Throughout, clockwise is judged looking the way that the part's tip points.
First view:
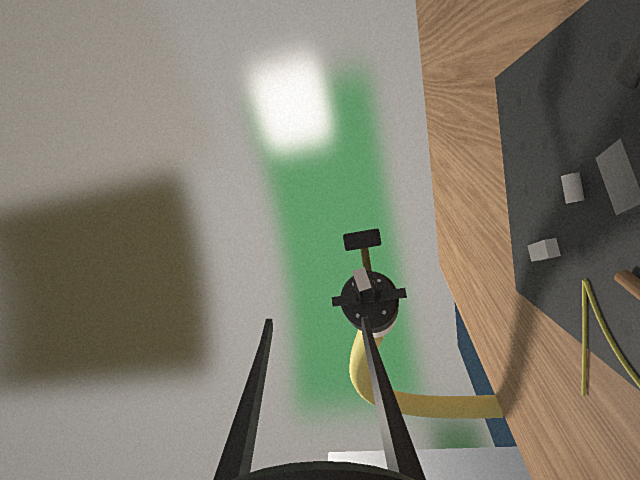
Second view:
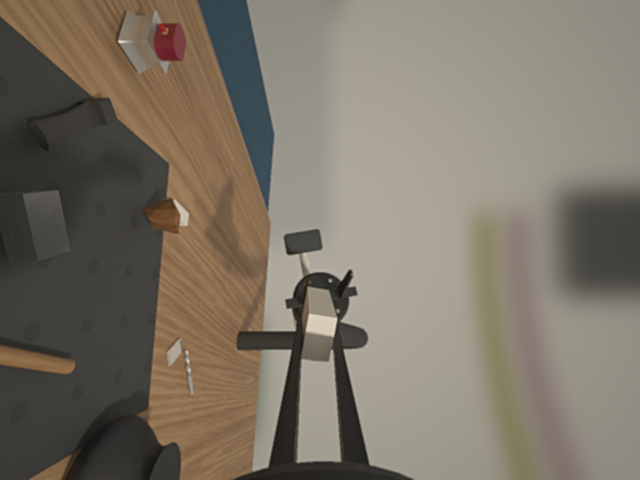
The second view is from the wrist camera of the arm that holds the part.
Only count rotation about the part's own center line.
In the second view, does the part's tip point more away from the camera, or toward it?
Away
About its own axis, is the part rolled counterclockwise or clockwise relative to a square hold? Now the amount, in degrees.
Clockwise, 11 degrees
